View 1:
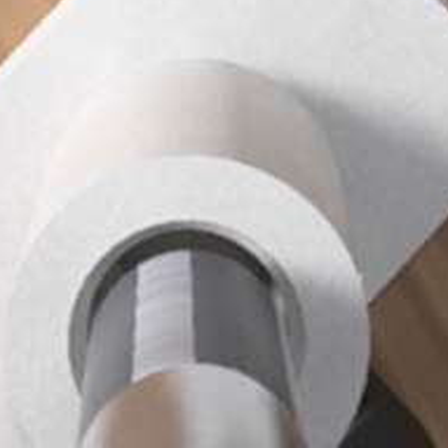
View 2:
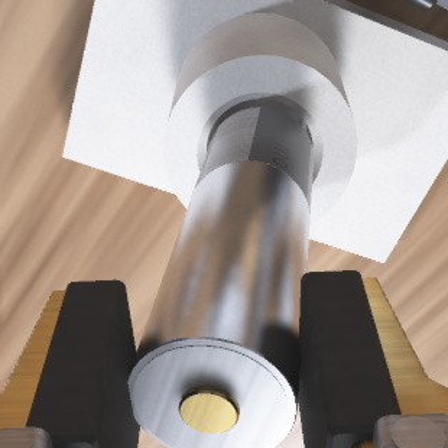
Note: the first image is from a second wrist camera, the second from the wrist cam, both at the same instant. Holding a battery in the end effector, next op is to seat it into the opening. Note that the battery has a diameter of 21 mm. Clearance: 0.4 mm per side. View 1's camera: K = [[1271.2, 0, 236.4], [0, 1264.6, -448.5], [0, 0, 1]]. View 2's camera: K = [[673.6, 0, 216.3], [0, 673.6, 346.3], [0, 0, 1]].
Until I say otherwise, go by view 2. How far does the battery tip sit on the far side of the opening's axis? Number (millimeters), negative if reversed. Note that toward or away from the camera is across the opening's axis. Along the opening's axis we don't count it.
0
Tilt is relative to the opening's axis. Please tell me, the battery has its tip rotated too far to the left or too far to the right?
Too far to the right.
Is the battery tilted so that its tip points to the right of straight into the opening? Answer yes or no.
yes
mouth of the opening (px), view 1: [186, 340]
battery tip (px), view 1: [187, 354]
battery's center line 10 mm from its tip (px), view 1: [189, 406]
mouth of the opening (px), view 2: [259, 155]
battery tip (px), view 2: [260, 158]
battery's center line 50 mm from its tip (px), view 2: [230, 307]
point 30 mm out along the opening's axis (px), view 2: [261, 231]
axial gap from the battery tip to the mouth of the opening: 2 mm
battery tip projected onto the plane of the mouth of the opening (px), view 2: [260, 154]
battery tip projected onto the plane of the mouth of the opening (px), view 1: [188, 343]
